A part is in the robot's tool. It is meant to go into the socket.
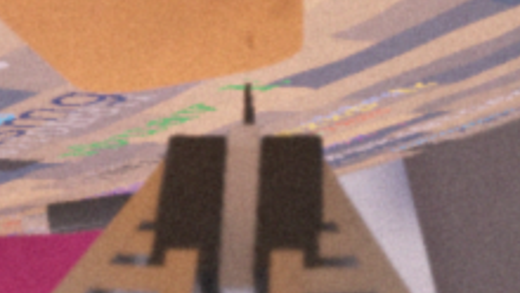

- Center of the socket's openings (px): (252,41)
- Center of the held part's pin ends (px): (249,96)
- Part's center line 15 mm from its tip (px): (245,197)
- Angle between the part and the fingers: 10°
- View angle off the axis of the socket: 75°
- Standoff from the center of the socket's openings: 7 mm
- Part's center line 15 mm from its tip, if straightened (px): (273,210)
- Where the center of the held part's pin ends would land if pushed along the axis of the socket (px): (239,42)
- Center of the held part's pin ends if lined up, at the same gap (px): (263,94)
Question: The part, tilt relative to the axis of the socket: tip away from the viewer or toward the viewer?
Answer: Away
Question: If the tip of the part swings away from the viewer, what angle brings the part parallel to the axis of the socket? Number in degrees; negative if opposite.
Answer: -26
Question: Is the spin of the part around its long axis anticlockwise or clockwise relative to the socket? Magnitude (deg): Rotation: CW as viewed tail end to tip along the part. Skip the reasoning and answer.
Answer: 0°
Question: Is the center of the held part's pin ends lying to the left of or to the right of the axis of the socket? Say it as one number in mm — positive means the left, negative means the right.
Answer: 2
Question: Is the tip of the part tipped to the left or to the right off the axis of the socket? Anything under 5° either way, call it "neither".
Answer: Right
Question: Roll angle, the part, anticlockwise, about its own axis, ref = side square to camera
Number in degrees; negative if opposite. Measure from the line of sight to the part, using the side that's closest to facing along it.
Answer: 6
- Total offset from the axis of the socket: 2 mm
